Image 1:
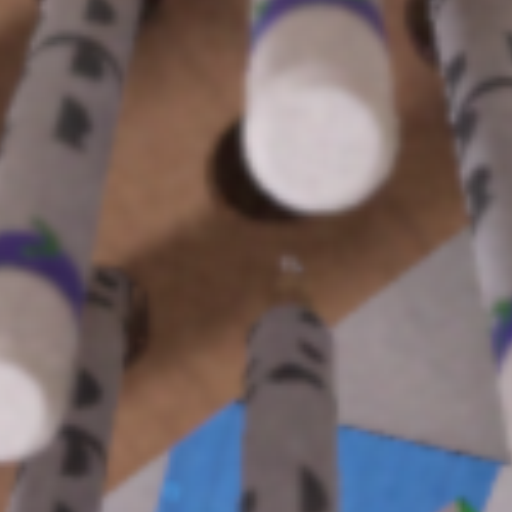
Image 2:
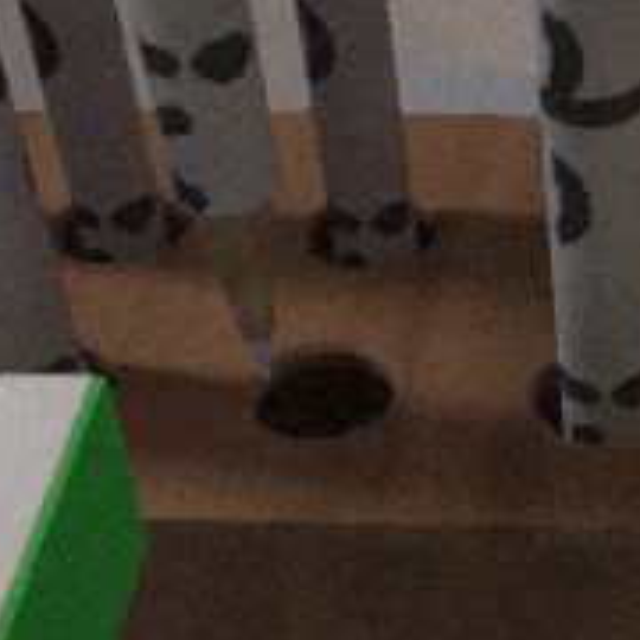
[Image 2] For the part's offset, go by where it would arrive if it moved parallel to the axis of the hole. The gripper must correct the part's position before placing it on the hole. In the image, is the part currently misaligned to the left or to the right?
To the left
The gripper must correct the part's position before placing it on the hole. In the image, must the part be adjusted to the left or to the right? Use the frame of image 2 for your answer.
To the right
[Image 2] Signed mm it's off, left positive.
4 mm
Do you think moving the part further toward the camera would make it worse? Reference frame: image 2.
Yes
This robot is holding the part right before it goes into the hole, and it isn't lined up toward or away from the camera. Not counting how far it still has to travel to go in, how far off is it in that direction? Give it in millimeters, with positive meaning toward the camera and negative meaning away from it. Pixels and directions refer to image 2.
+5 mm
